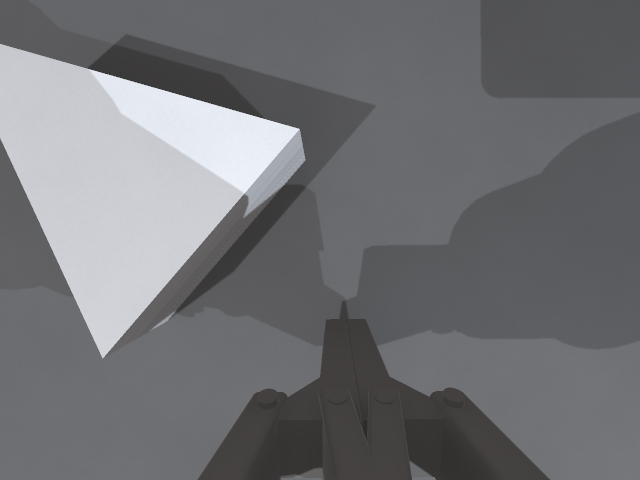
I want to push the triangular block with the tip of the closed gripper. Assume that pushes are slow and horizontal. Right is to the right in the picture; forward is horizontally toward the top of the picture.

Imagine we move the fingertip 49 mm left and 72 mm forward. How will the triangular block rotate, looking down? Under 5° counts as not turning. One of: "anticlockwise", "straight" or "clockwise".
anticlockwise
